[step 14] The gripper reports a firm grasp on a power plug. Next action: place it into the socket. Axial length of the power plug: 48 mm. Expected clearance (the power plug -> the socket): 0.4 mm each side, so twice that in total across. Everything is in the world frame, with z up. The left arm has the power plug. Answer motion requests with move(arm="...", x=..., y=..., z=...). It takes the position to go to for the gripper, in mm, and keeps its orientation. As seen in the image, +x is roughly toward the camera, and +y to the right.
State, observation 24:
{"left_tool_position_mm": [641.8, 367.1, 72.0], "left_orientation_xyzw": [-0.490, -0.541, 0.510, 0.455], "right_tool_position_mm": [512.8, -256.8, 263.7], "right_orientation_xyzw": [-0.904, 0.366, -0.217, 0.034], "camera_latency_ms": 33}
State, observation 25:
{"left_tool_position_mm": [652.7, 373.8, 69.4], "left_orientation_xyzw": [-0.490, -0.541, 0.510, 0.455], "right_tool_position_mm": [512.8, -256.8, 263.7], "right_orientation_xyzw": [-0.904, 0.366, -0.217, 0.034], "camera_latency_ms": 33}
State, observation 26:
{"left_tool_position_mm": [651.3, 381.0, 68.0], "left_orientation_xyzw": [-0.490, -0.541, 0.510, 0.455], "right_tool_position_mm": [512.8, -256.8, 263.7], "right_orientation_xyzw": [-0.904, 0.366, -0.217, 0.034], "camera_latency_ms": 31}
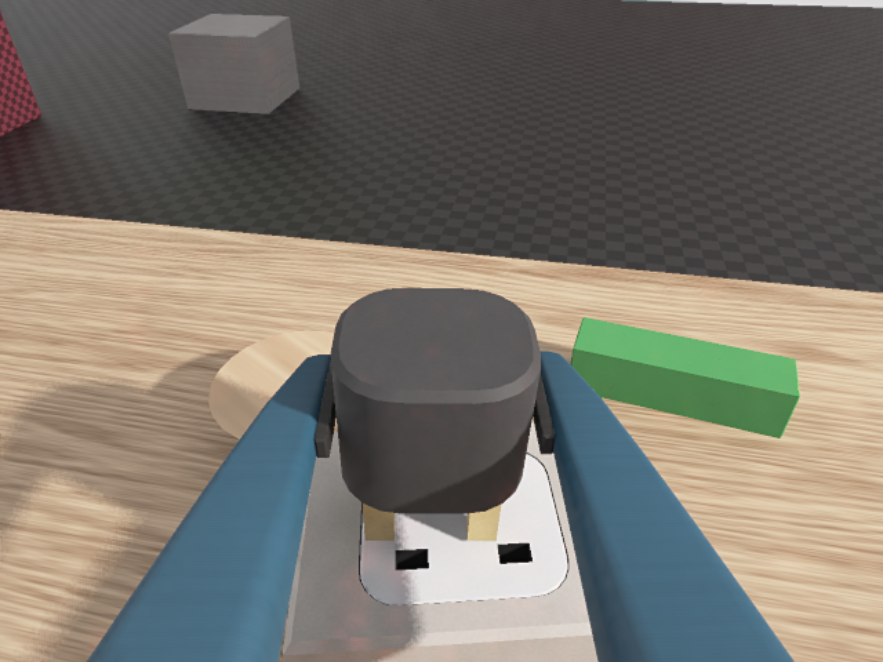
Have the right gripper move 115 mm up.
move(arm="right", x=512.8, y=-256.8, z=378.7)
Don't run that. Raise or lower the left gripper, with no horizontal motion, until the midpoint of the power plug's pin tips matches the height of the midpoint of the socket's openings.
move(arm="left", x=651.3, y=381.0, z=67.3)
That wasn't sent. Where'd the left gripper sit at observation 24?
[641.8, 367.1, 72.0]
